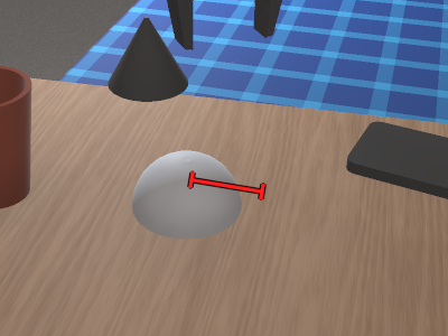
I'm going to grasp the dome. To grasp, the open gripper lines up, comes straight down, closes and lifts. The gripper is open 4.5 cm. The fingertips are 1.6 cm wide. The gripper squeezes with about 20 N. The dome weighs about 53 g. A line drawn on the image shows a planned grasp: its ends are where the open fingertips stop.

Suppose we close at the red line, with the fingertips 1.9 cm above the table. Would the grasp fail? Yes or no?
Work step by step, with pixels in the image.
Open fingertips: (191, 179) and (262, 191)
Way in: a finger hits the dome at (189, 161).
Answer: Yes
